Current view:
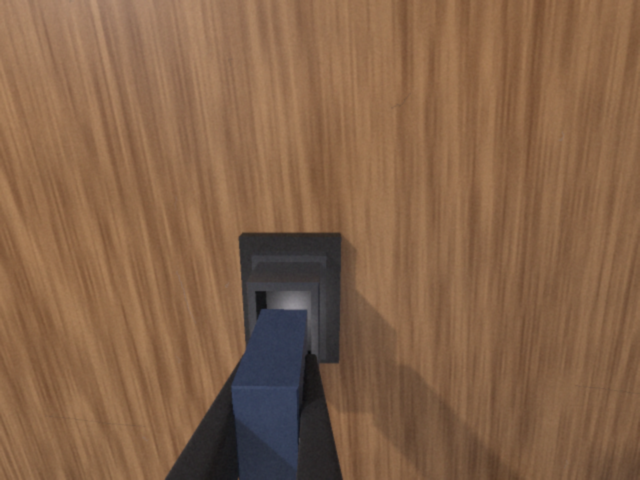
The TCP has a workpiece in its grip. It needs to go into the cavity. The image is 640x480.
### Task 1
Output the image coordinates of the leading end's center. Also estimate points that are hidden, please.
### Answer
[285, 353]

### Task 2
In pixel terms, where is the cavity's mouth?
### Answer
[284, 339]

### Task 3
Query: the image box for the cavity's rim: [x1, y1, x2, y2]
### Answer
[255, 291, 311, 383]

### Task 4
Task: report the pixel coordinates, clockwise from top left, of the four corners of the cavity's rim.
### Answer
[255, 291], [310, 291], [311, 383], [260, 383]

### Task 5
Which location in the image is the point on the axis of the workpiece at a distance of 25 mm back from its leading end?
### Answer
[270, 433]

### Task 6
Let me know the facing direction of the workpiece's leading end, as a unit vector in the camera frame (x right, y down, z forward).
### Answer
[0.01, -0.26, 0.96]

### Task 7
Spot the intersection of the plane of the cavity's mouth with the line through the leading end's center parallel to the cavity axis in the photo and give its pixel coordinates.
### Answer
[288, 338]

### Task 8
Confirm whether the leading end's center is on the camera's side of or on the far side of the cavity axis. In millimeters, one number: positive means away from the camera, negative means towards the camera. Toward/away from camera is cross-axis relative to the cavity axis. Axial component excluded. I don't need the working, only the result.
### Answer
-0.3

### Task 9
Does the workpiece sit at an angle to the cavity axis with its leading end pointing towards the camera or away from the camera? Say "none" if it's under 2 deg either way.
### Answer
none

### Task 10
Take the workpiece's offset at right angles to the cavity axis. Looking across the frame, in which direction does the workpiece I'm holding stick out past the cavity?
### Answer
To the right.

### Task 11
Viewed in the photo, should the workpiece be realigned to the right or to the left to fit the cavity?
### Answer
Left
